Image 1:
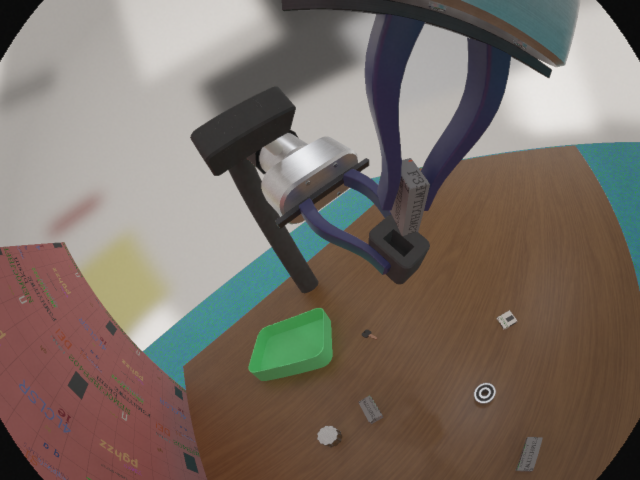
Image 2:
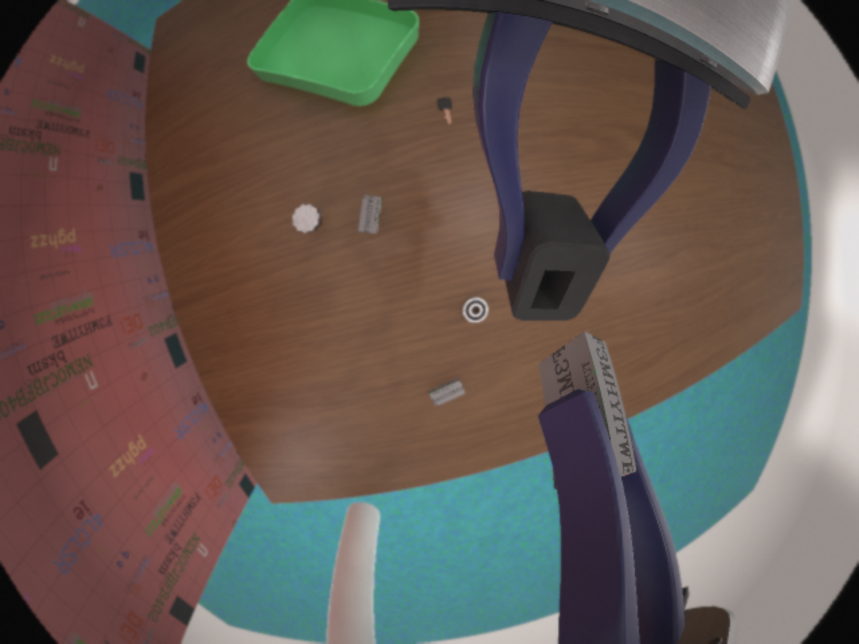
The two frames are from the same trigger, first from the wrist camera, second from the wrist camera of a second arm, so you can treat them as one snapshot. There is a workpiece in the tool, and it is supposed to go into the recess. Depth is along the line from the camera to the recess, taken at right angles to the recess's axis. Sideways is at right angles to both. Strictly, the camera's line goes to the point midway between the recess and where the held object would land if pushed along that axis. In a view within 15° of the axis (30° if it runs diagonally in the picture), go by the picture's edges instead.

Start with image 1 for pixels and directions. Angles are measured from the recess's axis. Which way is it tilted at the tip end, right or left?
right
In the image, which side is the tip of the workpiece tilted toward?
Right
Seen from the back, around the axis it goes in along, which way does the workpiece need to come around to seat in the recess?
Counterclockwise
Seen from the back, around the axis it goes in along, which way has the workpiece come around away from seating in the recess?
Clockwise
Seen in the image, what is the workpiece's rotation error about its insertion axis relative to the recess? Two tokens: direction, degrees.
clockwise 27.0
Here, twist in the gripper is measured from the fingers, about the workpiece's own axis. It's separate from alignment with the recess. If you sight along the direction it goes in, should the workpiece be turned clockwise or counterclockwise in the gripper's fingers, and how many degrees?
Clockwise, 10.2 degrees
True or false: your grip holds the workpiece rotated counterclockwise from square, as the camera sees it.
True
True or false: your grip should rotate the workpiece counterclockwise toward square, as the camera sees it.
False
